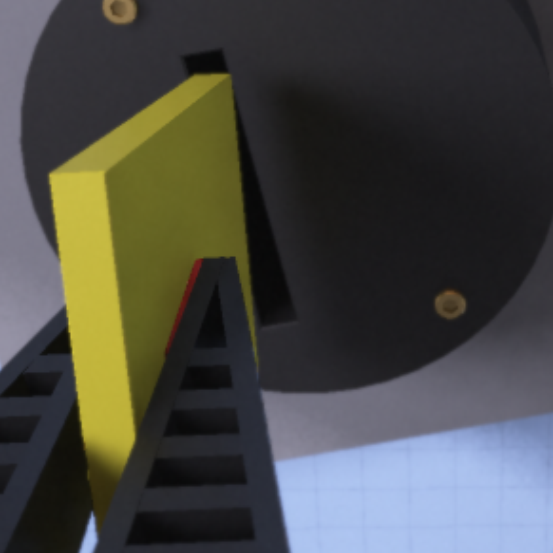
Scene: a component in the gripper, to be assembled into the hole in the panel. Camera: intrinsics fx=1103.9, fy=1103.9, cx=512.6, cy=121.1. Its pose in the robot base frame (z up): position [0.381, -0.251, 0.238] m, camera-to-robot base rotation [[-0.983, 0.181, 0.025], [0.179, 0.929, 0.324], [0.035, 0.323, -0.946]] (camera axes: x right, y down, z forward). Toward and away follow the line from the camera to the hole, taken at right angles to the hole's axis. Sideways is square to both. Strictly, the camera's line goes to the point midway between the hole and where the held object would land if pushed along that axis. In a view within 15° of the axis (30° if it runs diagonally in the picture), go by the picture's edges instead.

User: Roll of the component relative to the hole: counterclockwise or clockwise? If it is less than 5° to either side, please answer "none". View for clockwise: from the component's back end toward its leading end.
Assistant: Clockwise

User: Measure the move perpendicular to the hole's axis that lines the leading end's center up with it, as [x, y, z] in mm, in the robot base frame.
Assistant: [0.1, -0.3, 0.0]

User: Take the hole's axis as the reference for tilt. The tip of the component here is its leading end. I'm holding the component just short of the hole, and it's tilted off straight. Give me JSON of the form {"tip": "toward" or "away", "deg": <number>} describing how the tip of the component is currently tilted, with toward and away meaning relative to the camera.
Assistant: {"tip": "away", "deg": 7}

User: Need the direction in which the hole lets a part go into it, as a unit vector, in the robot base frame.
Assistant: [0.00, 0.00, -1.00]

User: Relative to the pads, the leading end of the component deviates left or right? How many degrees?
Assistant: 2° left

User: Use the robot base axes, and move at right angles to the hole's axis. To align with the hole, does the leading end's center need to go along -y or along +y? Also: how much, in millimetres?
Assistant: 0.3 mm -y

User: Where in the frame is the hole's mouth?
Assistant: (242, 195)

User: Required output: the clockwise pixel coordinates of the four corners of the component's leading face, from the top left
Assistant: (194, 75), (231, 73), (258, 374), (224, 376)

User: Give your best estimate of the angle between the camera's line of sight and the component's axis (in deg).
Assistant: 21

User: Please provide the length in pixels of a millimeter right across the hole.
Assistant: 6.2

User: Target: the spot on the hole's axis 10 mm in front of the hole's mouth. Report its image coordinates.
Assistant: (229, 220)

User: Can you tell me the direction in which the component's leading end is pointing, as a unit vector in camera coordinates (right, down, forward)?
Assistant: [-0.05, -0.20, 0.98]

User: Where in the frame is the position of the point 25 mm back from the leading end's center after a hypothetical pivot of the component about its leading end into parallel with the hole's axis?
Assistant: (187, 308)

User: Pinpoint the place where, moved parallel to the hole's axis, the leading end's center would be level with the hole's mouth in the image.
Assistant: (243, 197)
